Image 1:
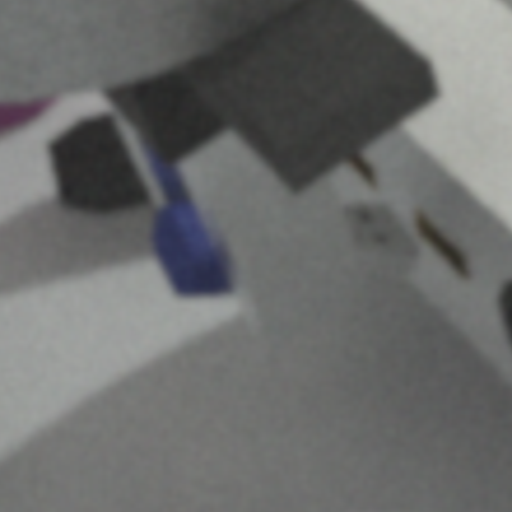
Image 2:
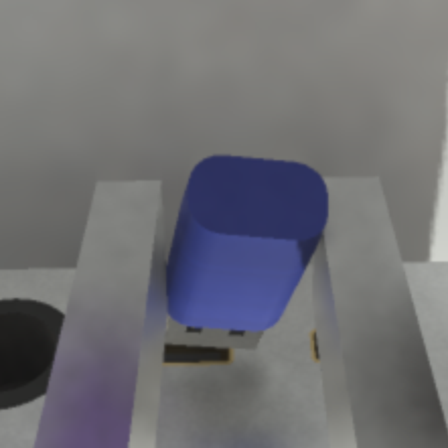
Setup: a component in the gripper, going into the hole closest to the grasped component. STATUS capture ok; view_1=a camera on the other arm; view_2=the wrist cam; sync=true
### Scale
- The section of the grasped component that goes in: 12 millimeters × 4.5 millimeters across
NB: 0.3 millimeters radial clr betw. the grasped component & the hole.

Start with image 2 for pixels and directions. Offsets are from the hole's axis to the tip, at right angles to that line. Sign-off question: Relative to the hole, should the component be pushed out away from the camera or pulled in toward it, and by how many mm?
Out away from the camera, 1.4 mm

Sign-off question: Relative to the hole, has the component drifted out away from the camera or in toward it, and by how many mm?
In toward the camera, 1.4 mm

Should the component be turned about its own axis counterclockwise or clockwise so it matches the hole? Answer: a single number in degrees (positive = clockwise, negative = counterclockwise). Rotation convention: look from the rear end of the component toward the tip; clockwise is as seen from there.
0

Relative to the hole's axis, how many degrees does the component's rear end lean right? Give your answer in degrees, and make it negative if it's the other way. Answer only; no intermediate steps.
8

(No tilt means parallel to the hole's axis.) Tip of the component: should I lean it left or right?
Right.

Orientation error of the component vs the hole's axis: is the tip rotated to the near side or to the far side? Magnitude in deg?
22° to the far side

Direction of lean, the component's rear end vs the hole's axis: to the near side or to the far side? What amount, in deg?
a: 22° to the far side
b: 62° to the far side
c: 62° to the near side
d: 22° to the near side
d
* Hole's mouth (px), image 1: (441, 244)
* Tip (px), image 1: (401, 237)
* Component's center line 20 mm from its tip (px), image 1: (279, 244)
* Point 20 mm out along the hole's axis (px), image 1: (328, 306)
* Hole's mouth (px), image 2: (182, 348)
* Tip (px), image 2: (209, 330)
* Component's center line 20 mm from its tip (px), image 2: (233, 266)
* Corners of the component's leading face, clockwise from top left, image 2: (164, 310), (256, 317), (255, 350), (162, 344)
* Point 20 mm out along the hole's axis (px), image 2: (175, 235)
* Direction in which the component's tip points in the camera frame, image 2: [-0.16, 0.50, 0.85]
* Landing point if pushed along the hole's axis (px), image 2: (210, 354)
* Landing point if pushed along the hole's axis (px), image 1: (426, 224)
